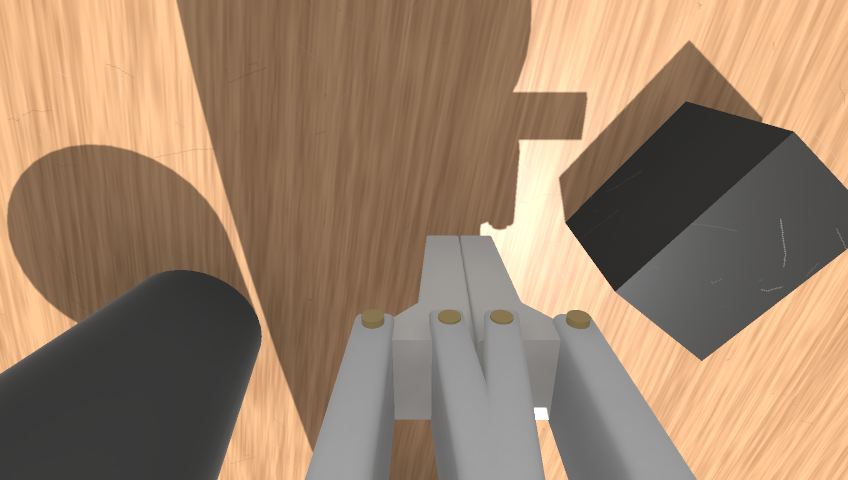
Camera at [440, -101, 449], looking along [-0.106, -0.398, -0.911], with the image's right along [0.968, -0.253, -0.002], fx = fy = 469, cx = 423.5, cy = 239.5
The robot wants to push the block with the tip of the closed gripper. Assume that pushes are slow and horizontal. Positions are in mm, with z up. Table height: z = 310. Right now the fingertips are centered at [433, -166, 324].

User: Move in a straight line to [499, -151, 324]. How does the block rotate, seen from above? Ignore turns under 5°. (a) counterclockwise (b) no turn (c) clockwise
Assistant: c
